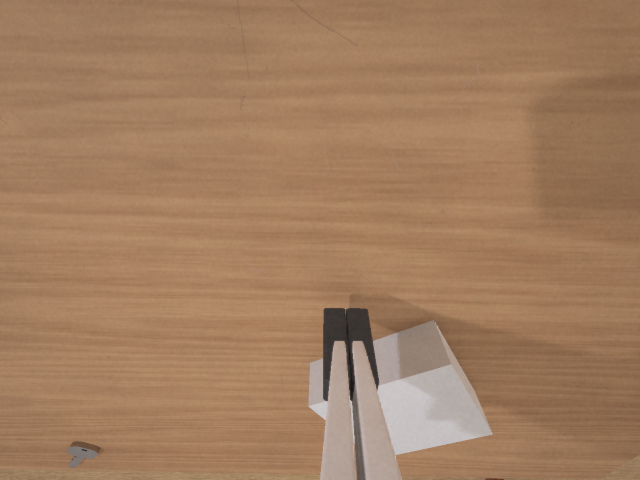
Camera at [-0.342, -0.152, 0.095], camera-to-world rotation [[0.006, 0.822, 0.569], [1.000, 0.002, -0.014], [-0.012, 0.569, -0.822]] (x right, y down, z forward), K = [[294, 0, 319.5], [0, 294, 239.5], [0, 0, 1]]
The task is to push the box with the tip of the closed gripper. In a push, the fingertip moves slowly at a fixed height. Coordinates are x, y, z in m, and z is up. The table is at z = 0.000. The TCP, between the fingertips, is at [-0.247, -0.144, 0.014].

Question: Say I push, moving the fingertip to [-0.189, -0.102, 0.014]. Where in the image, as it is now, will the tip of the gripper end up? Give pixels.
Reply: [420, 394]

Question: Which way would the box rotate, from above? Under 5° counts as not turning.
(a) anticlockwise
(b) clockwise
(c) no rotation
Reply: b
